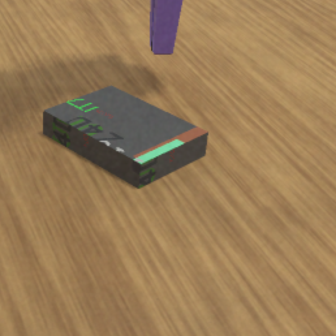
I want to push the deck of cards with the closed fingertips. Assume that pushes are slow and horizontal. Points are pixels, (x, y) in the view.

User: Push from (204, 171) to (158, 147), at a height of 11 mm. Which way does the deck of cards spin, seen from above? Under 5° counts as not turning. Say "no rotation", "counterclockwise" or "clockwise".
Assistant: no rotation

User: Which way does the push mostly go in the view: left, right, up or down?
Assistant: left
